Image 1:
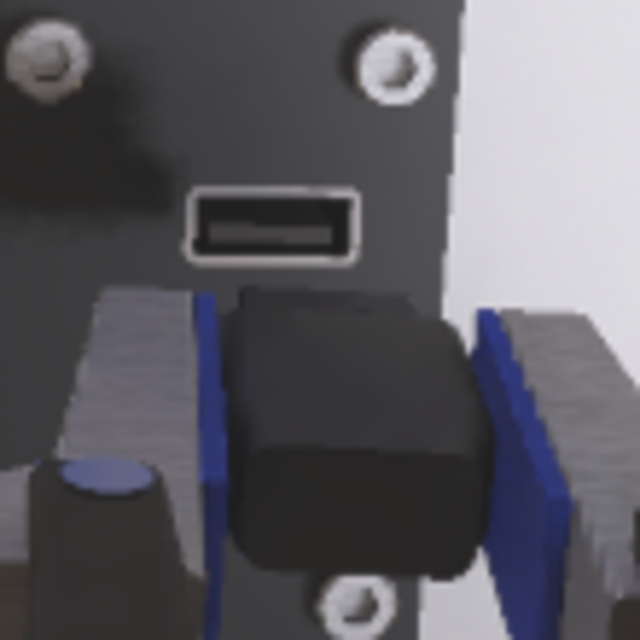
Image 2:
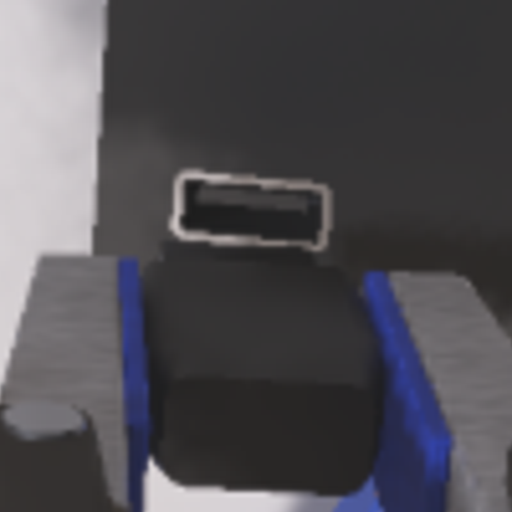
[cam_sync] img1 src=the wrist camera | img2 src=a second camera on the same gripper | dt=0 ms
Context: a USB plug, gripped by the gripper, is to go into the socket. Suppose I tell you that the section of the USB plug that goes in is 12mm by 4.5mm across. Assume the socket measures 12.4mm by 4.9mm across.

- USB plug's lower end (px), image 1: (323, 320)
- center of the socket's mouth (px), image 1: (273, 225)
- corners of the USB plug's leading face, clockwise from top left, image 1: (240, 284), (411, 294), (407, 355), (236, 346)
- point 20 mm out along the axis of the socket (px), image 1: (325, 305)
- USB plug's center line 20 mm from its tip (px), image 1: (343, 421)
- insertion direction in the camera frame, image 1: [-0.13, -0.15, 0.98]
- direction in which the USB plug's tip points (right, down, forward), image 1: [0.01, -0.16, 0.99]
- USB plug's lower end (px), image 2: (234, 269)
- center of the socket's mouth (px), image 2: (251, 211)
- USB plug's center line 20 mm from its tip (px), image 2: (252, 357)
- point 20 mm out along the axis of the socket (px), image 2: (233, 283)
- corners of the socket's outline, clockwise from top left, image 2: (182, 178), (324, 191), (320, 245), (179, 231)
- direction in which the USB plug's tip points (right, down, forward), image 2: [0.01, -0.16, 0.99]
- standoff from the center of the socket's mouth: 19.9 mm
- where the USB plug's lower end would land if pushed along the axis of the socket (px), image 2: (252, 199)
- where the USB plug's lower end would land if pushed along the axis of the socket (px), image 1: (272, 239)

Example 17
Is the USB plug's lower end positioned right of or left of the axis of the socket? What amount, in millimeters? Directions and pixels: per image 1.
left, 0.1 mm

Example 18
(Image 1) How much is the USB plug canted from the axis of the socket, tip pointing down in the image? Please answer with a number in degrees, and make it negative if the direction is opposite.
0

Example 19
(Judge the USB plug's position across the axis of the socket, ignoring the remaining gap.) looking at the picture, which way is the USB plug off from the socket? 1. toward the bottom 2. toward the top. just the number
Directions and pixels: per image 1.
1

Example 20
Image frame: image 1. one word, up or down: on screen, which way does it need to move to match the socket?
up

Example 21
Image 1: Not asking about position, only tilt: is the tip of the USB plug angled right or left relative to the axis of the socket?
right

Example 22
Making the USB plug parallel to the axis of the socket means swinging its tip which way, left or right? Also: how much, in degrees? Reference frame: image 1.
left, 8°
